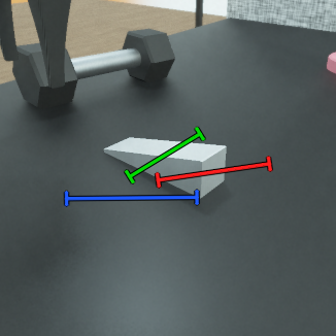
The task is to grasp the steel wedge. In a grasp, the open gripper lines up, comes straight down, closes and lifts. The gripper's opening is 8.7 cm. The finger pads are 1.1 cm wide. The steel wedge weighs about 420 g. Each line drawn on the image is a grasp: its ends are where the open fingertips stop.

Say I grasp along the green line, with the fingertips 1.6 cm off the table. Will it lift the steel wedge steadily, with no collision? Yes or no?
Yes
